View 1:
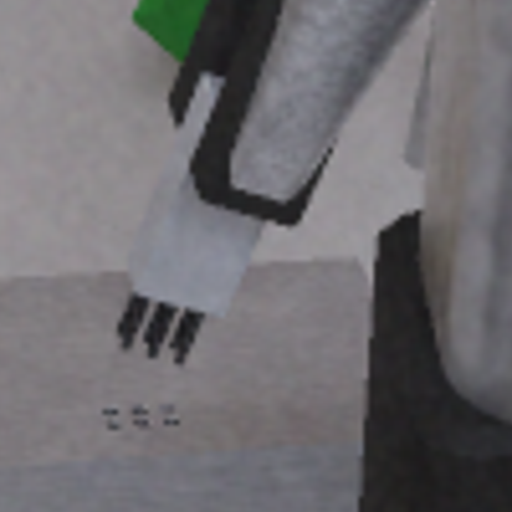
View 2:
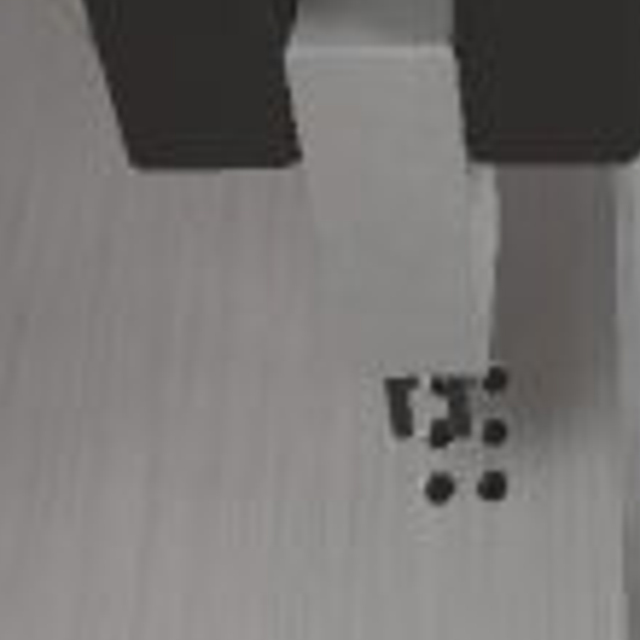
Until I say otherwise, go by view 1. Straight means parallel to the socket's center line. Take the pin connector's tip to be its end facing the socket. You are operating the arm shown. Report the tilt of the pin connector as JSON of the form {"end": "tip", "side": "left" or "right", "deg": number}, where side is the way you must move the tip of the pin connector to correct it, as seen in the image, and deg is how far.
{"end": "tip", "side": "right", "deg": 21}
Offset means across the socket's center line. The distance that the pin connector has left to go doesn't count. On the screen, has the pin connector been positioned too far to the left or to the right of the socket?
It has been positioned too far to the right.
